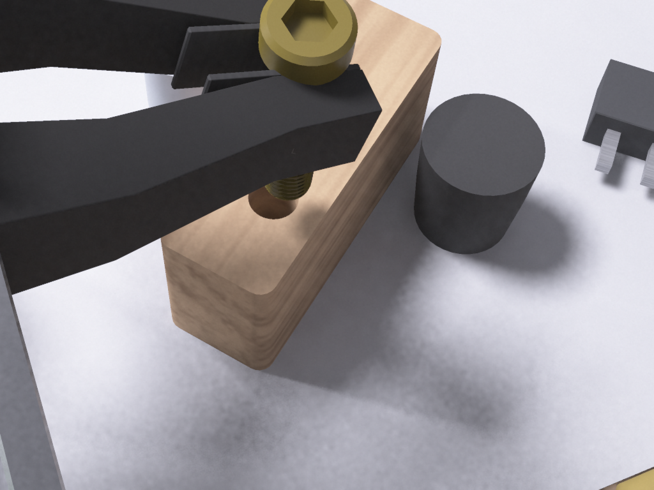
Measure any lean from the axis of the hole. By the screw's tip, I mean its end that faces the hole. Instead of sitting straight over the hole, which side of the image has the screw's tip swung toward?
Left
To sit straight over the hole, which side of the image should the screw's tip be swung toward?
Right
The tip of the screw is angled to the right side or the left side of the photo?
It is angled to the left side.
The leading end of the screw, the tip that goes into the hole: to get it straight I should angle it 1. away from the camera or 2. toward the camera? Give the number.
2
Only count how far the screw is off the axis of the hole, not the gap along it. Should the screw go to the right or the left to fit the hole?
It should go to the left.
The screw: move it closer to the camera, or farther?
Farther
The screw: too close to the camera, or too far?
Too close
